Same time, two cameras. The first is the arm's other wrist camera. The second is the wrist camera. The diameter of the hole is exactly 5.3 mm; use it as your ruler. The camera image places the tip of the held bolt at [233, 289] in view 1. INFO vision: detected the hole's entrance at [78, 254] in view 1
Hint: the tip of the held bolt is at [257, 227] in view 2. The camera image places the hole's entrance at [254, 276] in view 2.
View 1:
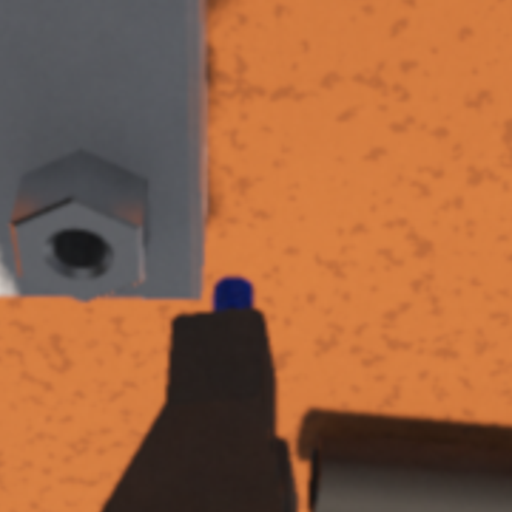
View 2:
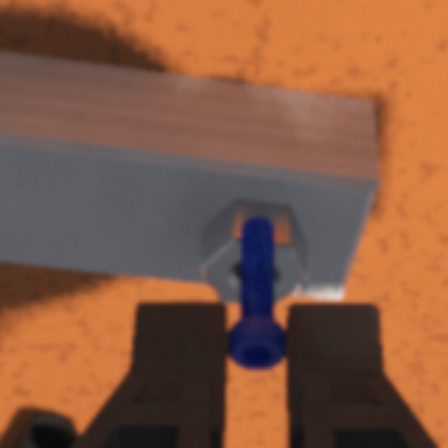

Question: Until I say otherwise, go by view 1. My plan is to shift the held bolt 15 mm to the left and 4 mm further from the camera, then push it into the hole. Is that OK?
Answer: Yes. It's already straight, so go ahead.
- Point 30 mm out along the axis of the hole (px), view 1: [36, 508]
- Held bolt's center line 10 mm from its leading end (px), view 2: [257, 291]
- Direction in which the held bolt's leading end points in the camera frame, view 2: [0.02, -0.72, 0.70]
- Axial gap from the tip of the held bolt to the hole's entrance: 6 mm
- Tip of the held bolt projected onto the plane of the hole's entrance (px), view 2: [258, 190]
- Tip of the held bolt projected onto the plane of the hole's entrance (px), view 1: [235, 243]

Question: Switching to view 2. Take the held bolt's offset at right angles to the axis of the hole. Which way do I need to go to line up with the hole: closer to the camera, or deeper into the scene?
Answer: Deeper into the scene.

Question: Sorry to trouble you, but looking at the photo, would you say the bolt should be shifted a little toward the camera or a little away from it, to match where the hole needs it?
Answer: away
